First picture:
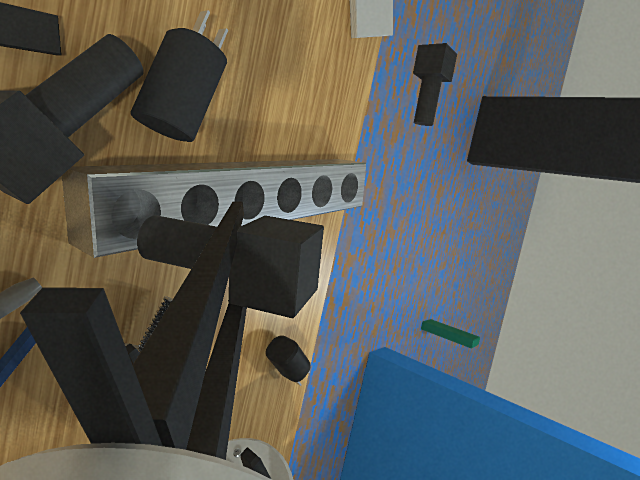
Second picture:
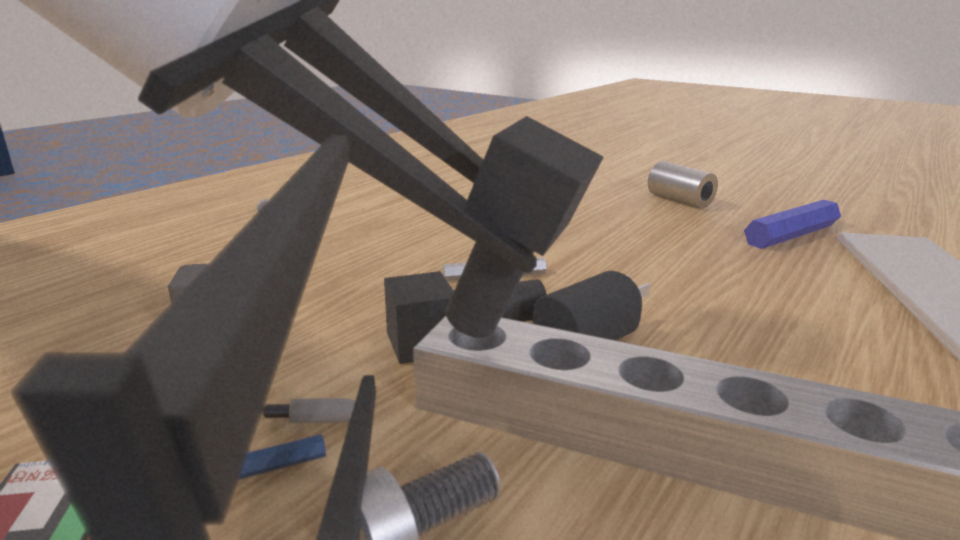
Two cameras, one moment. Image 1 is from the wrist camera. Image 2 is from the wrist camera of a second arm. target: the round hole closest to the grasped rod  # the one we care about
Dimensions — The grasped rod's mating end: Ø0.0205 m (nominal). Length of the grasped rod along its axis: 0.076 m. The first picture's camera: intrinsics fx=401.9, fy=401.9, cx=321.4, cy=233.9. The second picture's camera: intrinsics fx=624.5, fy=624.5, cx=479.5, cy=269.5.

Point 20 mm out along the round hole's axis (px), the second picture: [478, 291]
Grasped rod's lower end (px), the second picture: [470, 319]
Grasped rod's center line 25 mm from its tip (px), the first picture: [200, 247]
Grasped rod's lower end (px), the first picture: [153, 237]

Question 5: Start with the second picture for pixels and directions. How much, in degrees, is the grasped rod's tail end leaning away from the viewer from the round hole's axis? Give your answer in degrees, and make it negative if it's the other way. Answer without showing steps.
-11

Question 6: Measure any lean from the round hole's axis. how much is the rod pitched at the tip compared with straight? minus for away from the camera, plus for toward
-11°

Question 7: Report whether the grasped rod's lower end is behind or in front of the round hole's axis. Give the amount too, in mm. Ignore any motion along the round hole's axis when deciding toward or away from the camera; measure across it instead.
8.3 mm in front

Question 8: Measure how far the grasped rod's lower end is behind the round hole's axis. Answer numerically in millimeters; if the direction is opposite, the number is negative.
-8.3
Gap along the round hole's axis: 12.1 mm

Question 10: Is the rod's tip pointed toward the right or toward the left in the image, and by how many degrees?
Toward the left, 20°

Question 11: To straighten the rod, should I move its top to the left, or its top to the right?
Top to the left
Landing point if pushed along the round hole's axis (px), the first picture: [139, 231]
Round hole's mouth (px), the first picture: [137, 214]
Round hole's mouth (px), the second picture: [477, 335]
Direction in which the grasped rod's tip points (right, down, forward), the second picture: [-0.35, 0.77, 0.53]
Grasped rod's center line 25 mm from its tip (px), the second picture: [494, 268]
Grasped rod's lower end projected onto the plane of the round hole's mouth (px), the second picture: [470, 346]

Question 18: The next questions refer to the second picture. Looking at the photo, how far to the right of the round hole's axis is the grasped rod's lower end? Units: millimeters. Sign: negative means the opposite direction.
-2.7

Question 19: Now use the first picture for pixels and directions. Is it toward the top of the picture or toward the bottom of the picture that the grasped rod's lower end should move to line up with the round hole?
Up
